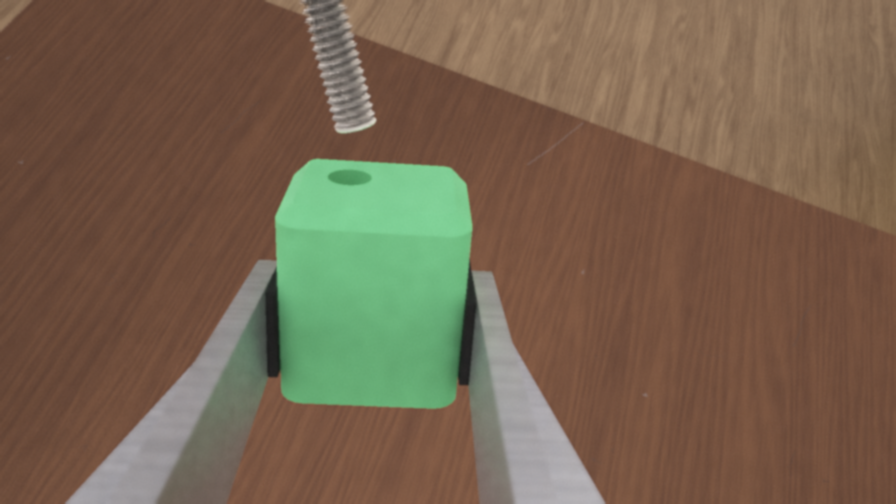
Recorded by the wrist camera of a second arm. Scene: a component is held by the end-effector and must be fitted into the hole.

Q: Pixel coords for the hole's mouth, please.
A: x=349, y=177
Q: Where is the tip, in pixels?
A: x=356, y=126
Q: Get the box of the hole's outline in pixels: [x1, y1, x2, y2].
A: [327, 169, 371, 185]
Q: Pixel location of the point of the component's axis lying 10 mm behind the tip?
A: x=337, y=54
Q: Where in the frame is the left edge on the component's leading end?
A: x=335, y=131
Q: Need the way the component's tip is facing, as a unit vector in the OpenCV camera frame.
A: [0.21, 0.89, 0.41]
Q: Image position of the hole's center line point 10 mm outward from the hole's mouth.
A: x=350, y=108
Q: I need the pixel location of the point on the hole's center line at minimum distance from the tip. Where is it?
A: x=350, y=128
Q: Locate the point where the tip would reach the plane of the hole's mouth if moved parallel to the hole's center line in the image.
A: x=355, y=175
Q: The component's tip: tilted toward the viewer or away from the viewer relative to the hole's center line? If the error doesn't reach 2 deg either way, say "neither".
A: Toward
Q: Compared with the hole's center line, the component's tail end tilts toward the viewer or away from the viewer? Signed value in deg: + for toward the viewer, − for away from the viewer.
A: -3
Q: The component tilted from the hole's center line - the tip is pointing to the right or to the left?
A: Right
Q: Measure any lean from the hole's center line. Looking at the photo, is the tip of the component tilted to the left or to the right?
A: To the right.
